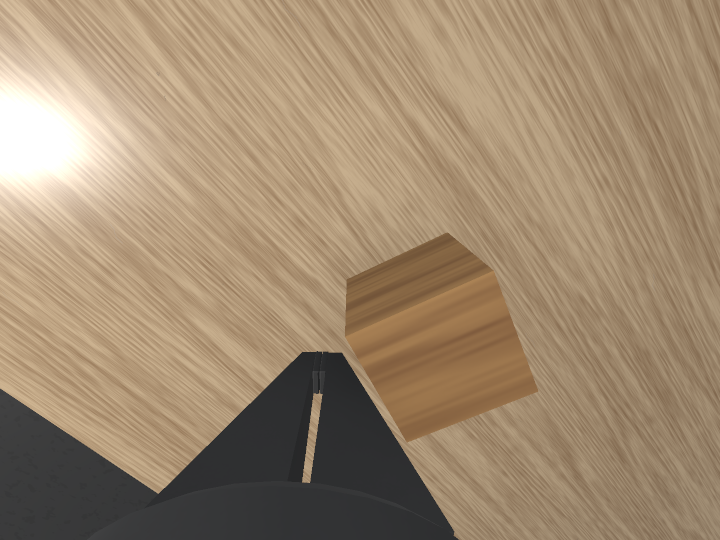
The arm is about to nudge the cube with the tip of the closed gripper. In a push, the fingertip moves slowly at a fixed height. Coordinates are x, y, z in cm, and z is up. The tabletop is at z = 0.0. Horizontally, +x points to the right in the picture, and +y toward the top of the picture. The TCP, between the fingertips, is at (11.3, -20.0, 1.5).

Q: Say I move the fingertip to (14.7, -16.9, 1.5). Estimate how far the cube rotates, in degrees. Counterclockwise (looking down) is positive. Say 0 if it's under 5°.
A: -28

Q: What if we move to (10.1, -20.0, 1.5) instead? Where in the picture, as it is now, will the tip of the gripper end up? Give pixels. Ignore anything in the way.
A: (292, 361)

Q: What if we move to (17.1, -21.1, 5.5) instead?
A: (492, 461)

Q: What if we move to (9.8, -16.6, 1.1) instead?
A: (282, 284)
